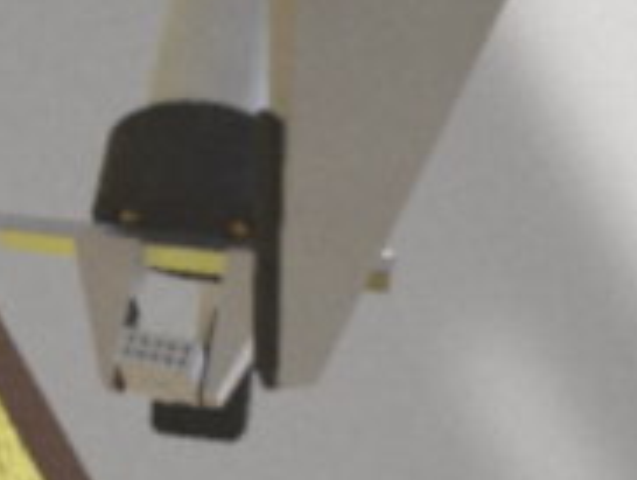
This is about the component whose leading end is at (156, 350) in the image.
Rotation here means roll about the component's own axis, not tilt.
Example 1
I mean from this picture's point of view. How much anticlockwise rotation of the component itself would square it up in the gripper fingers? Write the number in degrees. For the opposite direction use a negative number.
4
